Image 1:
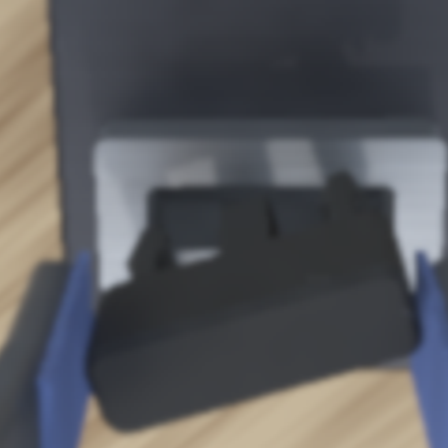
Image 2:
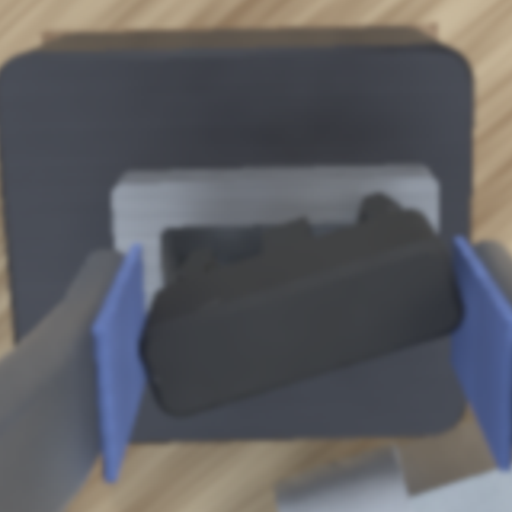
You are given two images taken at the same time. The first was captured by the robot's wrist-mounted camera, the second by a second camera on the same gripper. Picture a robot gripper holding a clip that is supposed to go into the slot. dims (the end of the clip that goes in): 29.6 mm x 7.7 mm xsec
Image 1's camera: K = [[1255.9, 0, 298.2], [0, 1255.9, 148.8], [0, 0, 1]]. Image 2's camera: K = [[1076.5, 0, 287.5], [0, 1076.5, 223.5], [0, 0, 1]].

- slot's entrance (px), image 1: (271, 218)
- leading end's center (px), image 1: (253, 227)
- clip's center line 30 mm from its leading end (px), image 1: (253, 343)
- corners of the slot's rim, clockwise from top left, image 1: (144, 185), (397, 184), (394, 250), (147, 252)
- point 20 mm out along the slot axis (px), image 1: (274, 289)
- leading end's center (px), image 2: (293, 248)
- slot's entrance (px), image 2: (276, 256)
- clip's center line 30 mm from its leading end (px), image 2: (300, 325)
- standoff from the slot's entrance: 0.0002 m
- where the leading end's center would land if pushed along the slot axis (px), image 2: (293, 248)
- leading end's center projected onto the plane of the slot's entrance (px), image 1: (253, 226)
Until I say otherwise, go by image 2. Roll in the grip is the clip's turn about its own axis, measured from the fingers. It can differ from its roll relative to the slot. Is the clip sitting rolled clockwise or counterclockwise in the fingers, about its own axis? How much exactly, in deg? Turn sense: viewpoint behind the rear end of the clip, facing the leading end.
counterclockwise, 17 degrees
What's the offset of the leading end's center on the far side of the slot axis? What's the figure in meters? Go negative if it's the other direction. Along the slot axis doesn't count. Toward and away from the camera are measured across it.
-0.0010
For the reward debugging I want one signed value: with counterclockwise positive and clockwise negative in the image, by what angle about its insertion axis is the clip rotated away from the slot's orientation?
17°
